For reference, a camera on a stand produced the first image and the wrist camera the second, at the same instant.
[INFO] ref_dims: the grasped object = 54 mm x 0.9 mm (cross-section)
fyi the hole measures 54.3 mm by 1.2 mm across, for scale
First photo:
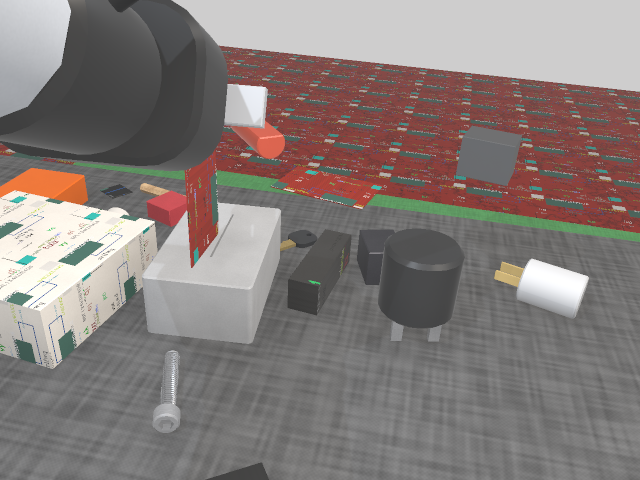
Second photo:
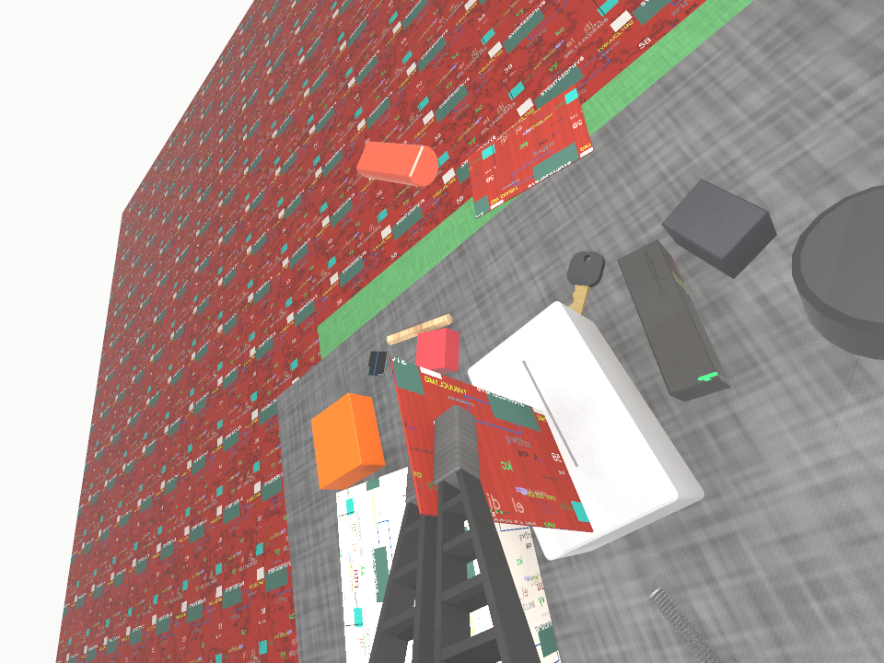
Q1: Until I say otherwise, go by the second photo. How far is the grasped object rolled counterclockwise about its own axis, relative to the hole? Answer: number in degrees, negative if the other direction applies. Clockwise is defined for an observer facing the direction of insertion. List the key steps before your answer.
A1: Across its tip, its midline runs from (543, 413) to (591, 528)
Matched to the hole, that would run from (543, 413) to (591, 528)
So it's rolled about 0°
Final answer: 0
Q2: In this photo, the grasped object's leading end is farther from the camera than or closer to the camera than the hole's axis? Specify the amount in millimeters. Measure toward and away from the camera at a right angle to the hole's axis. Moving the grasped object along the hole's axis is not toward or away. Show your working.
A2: The second photo: tip at (565, 466), hole at (548, 409)
The first photo: tip at (206, 249), hole at (222, 234)
Let g be the gap along the axis, d the offset away from the second photo's camera, and s the offset downward in the second photo
s ≈ 22.4 mm
In the second photo it looks -11.3 mm out along the axis: 0.49 g + 0.87 d - 0.09 s = -11.3
In the first photo it looks -8.2 mm out along the axis: 0.87 g + 0.39 d - 0.3 s = -8.2
Solving: g = 4.1 mm, d = -13.0 mm
Final answer: closer, 13.0 mm
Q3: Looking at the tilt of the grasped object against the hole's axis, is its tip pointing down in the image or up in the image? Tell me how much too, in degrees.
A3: down, 5°
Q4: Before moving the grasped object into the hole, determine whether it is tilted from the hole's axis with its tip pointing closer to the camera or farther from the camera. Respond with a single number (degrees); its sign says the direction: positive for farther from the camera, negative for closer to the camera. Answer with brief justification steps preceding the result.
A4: If it were straight, the grasped object would be seen about 27° from end-on
It's seen about 34° from end-on
Its tail end leans 34 - 27 = 7° farther from the camera, so its tip points closer to the camera
Final answer: -7
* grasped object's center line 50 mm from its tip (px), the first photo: (201, 164)
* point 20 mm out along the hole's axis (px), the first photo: (221, 205)
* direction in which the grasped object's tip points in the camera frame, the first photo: [-0.02, 0.93, 0.36]
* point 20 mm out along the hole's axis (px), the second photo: (524, 404)
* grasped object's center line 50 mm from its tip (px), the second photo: (483, 445)
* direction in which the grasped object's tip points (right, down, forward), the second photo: [0.73, 0.32, 0.61]
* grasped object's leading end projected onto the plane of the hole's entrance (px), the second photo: (569, 466)
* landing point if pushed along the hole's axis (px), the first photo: (206, 255)
